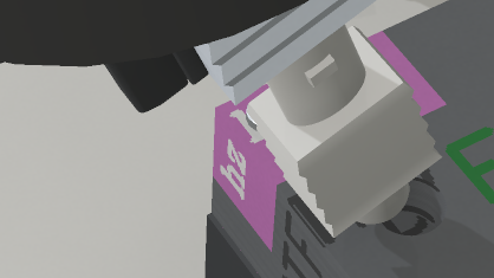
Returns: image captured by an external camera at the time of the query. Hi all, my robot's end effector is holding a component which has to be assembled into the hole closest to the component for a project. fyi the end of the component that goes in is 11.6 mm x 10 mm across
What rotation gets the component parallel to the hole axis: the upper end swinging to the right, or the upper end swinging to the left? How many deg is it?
right, 15 deg
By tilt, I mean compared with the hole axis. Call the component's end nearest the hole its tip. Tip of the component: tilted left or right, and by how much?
Right by 15°
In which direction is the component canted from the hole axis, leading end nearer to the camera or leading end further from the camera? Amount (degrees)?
further, 14 deg
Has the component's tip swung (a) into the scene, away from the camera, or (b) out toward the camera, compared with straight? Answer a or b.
a
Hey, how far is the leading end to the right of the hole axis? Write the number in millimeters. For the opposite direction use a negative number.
-4.9
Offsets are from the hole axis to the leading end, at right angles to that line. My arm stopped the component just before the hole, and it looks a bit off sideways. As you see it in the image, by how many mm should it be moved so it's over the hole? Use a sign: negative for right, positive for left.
-4.9 mm
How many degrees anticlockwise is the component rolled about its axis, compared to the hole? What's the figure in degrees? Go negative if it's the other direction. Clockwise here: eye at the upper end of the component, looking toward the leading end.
1
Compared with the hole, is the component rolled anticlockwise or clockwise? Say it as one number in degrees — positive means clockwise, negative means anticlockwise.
-1
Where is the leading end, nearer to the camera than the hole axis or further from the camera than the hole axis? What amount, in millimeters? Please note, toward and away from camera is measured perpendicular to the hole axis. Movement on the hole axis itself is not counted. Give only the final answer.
nearer, 2.0 mm
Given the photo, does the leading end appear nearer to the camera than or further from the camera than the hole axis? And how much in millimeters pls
nearer, 2.0 mm
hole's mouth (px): (408, 205)
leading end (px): (375, 193)
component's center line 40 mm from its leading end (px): (307, 57)
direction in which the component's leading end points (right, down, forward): [0.33, 0.42, 0.84]
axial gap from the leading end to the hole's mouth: 4.2 mm
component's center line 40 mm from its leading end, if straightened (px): (400, 2)
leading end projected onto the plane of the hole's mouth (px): (372, 211)
